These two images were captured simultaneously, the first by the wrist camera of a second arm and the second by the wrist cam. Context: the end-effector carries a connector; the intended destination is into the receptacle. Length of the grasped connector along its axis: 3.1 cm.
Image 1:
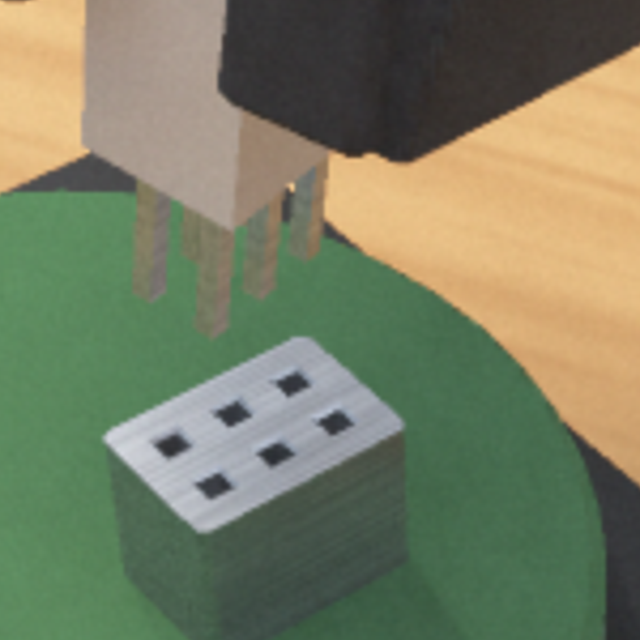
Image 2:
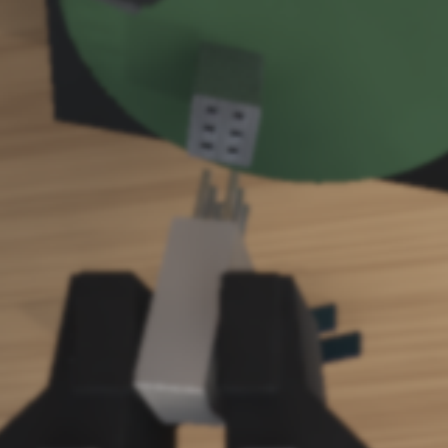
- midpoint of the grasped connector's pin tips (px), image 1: [227, 271]
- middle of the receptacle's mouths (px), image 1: [254, 430]
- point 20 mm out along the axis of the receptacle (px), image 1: [222, 83]
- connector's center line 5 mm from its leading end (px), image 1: [233, 186]
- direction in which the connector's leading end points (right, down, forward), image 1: [-0.16, 0.62, 0.77]
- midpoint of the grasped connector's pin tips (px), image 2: [227, 189]
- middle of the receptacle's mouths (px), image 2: [222, 132]
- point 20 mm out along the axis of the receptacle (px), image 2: [211, 259]
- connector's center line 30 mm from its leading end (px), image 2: [182, 401]
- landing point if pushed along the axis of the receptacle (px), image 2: [232, 134]
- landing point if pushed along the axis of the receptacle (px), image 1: [241, 416]

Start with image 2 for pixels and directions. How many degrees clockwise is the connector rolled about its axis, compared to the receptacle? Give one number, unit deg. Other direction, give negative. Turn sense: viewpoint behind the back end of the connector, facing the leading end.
-18

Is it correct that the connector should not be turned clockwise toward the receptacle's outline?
No

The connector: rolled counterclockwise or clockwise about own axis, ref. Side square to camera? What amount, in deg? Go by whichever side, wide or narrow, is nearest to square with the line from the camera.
counterclockwise, 19 deg

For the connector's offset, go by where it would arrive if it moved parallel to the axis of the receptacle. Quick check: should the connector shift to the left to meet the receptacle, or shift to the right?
It should shift to the left.

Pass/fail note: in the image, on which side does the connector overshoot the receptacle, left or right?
Right

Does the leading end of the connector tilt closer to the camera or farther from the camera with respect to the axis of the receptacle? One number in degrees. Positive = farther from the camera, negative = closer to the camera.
-5

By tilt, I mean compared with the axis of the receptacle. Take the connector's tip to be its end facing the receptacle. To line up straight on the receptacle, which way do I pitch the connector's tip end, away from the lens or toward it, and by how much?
Away from the lens, 5°

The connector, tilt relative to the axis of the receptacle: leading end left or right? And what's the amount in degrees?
right, 6 deg

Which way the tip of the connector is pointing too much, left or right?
It points too much to the right.

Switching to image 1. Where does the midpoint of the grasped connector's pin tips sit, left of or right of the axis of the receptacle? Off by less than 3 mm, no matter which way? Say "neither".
neither

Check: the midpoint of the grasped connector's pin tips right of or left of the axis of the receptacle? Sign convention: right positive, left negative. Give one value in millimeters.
-1
